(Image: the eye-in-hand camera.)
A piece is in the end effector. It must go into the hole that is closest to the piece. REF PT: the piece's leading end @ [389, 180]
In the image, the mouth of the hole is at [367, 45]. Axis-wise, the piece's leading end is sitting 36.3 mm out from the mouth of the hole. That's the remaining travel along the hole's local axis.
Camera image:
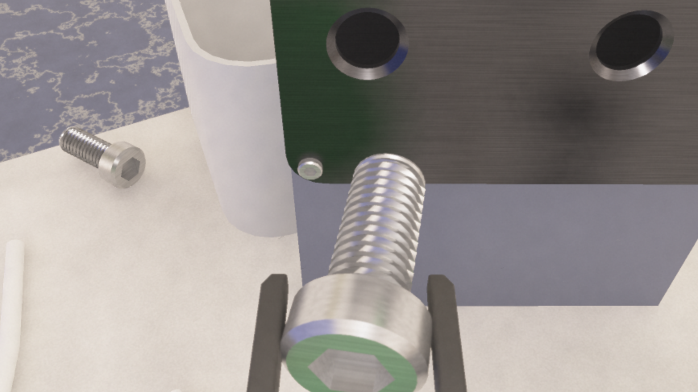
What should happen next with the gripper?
Swing the piece's back end 10 deg right and 3 deg farther from the camera, pivoting on its leading end. Move the piece 3.0 mm left and 2.0 mm closer to the camera. Then guide it straight in.
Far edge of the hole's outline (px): [368, 72]
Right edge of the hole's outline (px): [400, 44]
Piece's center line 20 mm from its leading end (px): [370, 275]
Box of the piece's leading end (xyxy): [354, 152, 425, 205]
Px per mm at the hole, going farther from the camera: 4.4
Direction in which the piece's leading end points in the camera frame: [0.15, -0.69, 0.70]
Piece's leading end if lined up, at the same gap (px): [370, 171]
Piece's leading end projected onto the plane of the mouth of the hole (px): [383, 53]
